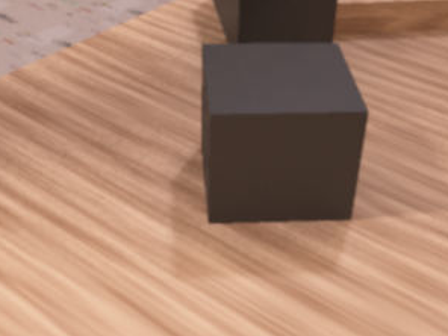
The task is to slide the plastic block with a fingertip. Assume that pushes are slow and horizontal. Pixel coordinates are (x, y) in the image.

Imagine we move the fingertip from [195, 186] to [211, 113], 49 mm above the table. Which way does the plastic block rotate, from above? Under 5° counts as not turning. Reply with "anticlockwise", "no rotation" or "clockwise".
clockwise
